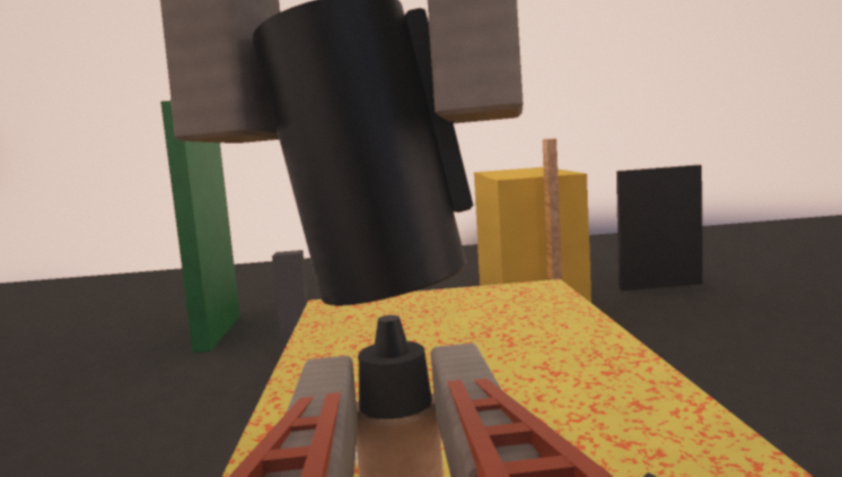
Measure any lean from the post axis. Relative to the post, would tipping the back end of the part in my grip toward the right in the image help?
Yes
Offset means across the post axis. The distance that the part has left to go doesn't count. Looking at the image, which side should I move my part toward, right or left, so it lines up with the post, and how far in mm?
Left, 1.4 mm
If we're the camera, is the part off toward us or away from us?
toward us
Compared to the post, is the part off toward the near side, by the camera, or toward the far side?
Toward the near side, 35.0 mm.
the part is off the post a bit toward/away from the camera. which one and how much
toward, 35.0 mm
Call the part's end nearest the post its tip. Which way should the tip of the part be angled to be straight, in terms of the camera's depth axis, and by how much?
Away from the camera, 2°
